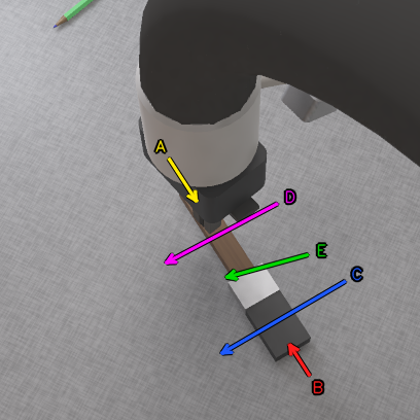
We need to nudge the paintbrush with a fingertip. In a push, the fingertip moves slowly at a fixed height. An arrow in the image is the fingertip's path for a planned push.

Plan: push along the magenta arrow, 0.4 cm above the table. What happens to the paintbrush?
It slides, and turns counterclockwise by about 40° (seen from above).
